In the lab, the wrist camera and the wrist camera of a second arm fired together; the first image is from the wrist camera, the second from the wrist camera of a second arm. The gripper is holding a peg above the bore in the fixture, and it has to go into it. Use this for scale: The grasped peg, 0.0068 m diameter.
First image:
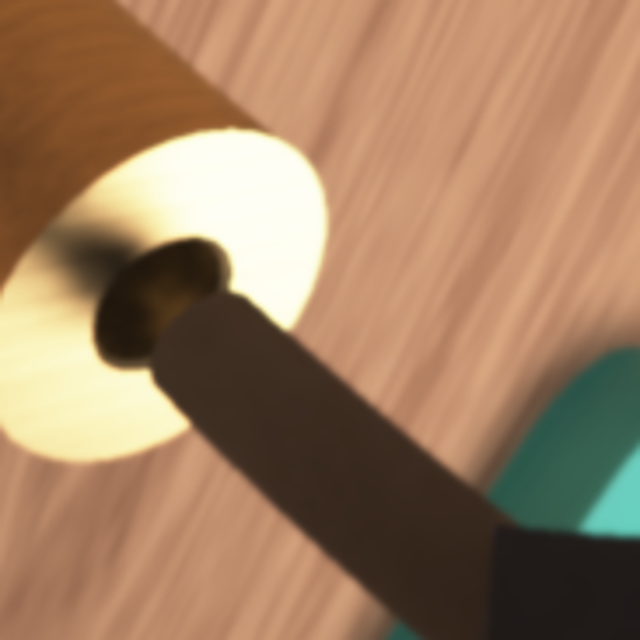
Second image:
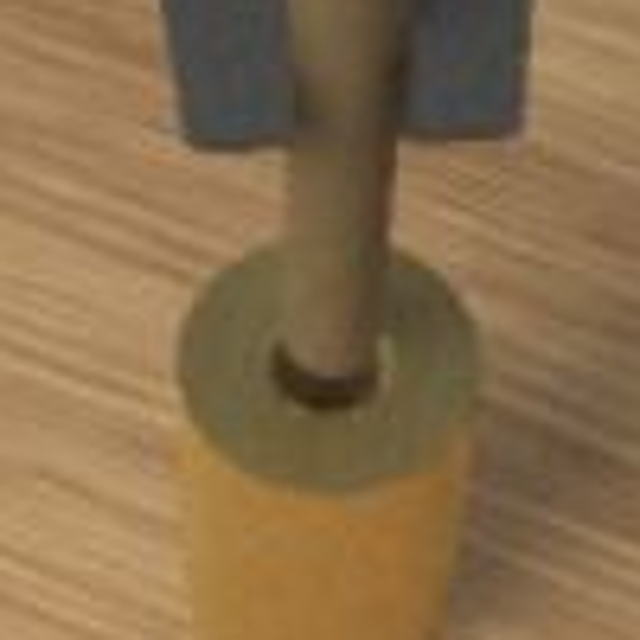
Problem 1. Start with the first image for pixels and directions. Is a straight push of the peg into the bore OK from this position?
Yes. It's lined up and straight, so guide it straight in.

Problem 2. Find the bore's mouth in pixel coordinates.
(164, 305)

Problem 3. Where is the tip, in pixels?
(204, 344)

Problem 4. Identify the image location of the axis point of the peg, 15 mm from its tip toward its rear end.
(414, 534)

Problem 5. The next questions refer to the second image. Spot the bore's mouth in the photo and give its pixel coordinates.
(329, 360)

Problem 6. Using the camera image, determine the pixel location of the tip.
(332, 333)

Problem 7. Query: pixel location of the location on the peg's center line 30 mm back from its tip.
(345, 65)

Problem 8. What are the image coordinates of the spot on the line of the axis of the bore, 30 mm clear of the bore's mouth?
(341, 101)

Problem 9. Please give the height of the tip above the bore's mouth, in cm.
0.35 cm

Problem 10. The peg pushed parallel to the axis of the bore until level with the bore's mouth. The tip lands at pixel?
(331, 360)

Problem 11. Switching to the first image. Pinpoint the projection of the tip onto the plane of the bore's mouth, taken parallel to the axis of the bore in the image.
(163, 304)
